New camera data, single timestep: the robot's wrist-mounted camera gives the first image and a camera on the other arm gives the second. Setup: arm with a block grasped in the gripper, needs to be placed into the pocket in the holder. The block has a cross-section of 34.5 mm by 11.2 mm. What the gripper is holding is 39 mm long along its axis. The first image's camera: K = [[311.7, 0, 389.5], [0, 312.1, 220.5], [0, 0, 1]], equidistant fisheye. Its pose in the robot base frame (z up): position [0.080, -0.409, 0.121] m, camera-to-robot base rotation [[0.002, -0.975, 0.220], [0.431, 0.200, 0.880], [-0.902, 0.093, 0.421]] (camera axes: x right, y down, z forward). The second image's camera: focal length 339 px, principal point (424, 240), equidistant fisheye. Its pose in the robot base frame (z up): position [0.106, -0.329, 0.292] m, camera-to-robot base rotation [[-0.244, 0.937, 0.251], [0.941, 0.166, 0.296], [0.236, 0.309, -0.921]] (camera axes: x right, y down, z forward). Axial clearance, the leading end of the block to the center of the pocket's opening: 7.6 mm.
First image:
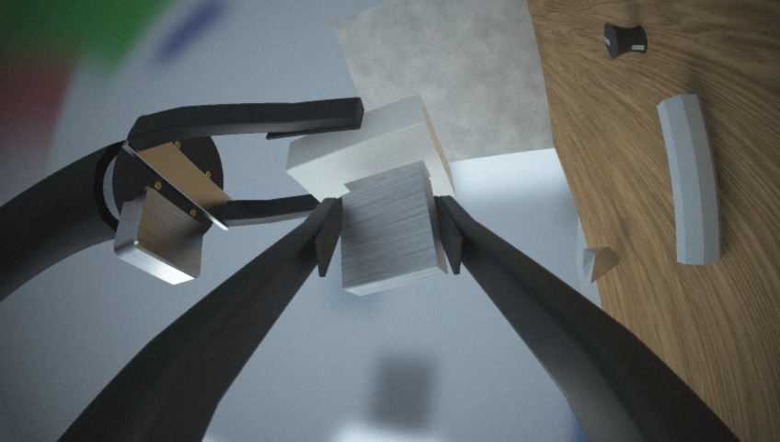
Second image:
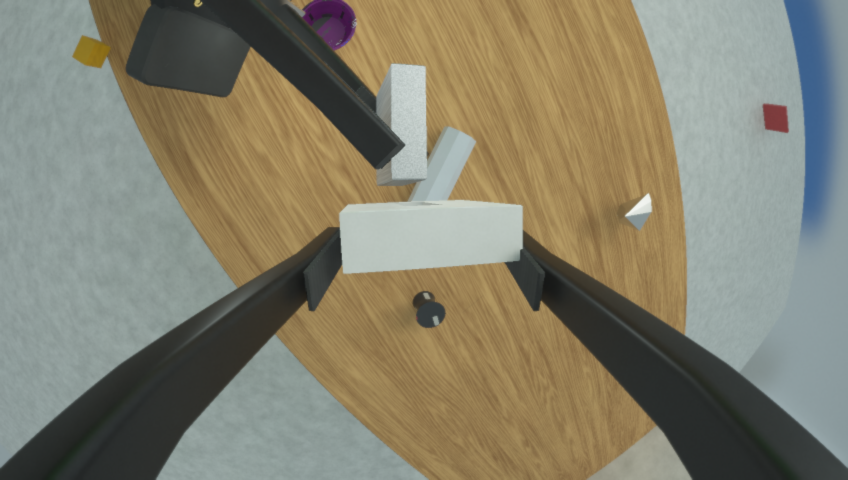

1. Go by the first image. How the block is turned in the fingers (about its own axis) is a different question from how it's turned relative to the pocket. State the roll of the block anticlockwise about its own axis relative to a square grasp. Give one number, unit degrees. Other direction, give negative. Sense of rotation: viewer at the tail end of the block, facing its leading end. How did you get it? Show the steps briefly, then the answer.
Across its leading end, its midline runs from (348, 201) to (423, 172)
Square in the fingers, that would run from (341, 191) to (426, 184)
So it's rolled about 27° anticlockwise
Final answer: 27

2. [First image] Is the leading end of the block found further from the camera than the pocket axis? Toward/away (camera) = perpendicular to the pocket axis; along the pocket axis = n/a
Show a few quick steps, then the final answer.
The first image: leading end at (384, 187), pocket at (387, 180)
The second image: leading end at (398, 183), pocket at (414, 203)
Let g be the gap along the axis, d the offset away from the first image's camera, and s the offset to the right in the first image
s ≈ -1.3 mm
In the first image it looks 2.8 mm out along the axis: 0.8 g + 0.6 d = 2.8
In the second image it looks -5.6 mm across the axis (right is positive): 0.98 d + 0.2 s = -5.6
Solving: g = 7.6 mm, d = -5.4 mm
Final answer: no

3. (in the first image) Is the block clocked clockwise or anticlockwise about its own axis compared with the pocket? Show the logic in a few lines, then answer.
Across its leading end, its midline runs from (348, 201) to (423, 172)
Matched to the pocket, that would run from (346, 199) to (425, 174)
So it's rolled about 5° anticlockwise
Final answer: anticlockwise

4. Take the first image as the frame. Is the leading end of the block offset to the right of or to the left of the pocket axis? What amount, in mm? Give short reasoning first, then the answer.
Leading end at (384, 187), pocket at (387, 180)
Gap along the axis ≈ 7.6 mm
Pushed straight in, it lands at (383, 172)
Its miss has a component of 3.0 px to the left
Scale that way ≈ 2.43 px/mm
Offset = 3.0 / 2.43 = 1.2 mm
Final answer: 1.2 mm left

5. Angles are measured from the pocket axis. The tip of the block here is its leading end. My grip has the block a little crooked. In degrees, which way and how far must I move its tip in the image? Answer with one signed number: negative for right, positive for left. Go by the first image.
-2°

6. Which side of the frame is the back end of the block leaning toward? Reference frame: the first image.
Right
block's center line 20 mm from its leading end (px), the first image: (389, 233)
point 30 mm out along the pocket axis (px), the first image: (391, 245)
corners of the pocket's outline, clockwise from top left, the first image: (343, 184), (422, 160), (431, 176), (356, 198)
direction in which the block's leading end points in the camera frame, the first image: [-0.10, -0.87, 0.48]
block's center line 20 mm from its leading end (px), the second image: (398, 129)
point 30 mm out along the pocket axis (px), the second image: (412, 121)
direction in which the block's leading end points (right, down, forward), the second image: [0.01, 0.99, 0.11]
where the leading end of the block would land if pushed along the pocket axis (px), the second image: (399, 204)
